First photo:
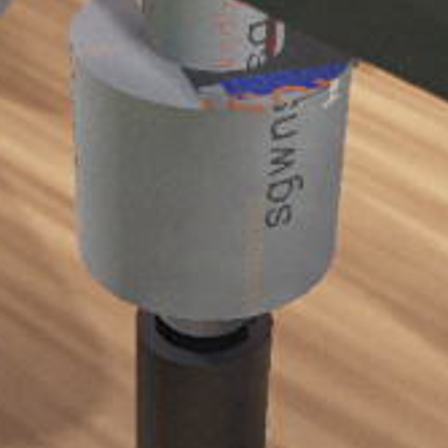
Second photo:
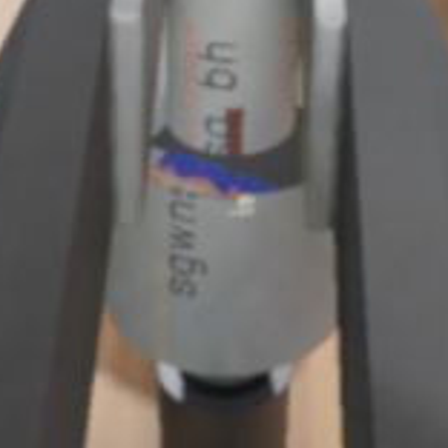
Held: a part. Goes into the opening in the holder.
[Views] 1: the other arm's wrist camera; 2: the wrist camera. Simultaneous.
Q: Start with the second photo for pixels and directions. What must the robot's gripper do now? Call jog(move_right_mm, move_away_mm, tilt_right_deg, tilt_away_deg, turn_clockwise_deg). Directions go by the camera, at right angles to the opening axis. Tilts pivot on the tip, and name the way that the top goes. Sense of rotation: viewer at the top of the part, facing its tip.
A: jog(0.0, 0.0, 0, 0, 0)
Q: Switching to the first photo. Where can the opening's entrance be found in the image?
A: (204, 320)
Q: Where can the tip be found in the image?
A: (204, 306)
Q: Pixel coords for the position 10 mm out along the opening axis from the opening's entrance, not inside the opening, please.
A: (207, 234)
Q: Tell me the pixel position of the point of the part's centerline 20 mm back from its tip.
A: (210, 125)
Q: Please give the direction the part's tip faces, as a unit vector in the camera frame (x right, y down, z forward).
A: [-0.08, 0.80, 0.60]
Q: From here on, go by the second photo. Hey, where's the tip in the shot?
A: (225, 352)
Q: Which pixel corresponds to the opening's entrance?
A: (225, 365)
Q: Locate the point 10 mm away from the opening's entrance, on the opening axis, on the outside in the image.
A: (226, 288)
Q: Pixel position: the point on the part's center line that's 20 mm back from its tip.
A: (229, 192)
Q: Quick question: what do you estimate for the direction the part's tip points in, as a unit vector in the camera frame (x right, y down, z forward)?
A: [-0.06, 0.84, 0.53]
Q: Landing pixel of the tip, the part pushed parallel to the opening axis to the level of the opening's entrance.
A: (225, 365)
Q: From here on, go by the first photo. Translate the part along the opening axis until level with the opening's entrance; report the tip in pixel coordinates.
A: (204, 320)
